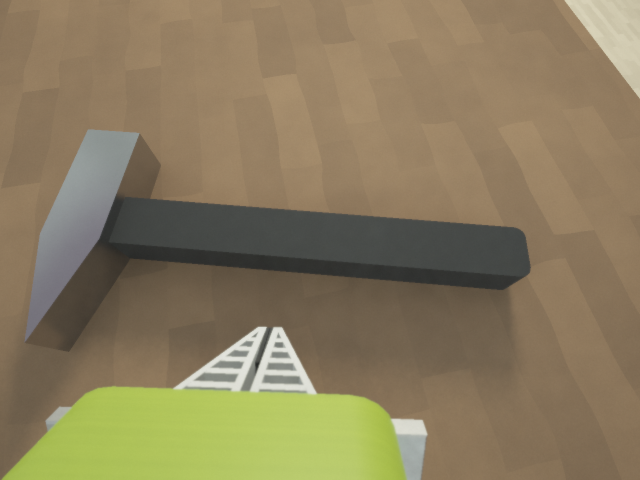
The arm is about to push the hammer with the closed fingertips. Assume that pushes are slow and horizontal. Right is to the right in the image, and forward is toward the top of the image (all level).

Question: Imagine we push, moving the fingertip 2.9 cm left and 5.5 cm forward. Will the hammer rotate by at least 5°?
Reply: Yes
